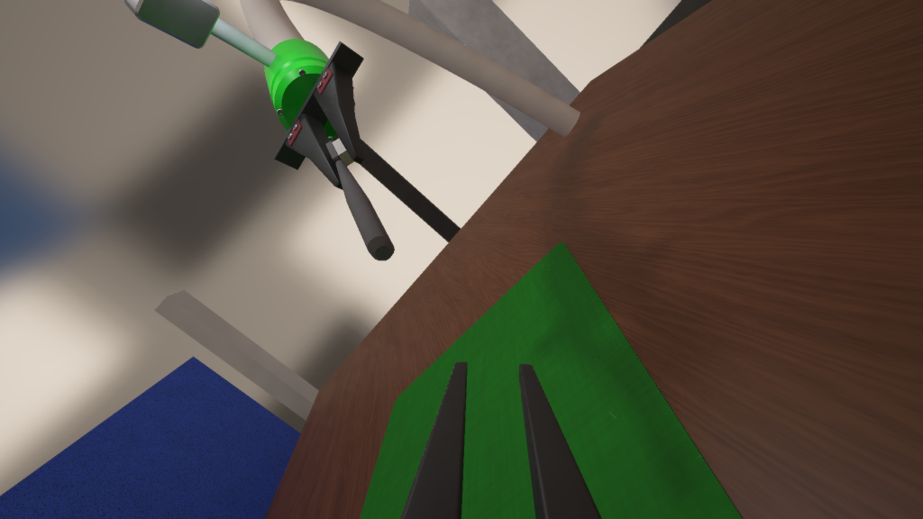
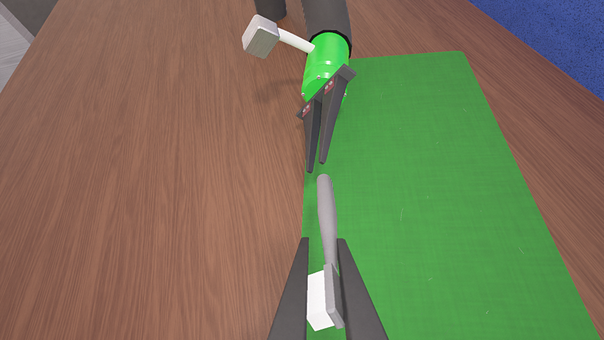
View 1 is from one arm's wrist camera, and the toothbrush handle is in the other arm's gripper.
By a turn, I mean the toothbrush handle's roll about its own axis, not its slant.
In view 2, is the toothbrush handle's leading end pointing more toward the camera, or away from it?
Away
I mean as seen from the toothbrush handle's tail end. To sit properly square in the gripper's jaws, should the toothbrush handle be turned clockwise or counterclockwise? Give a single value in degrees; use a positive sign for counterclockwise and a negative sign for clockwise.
-26
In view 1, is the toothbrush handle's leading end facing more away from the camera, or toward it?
Toward
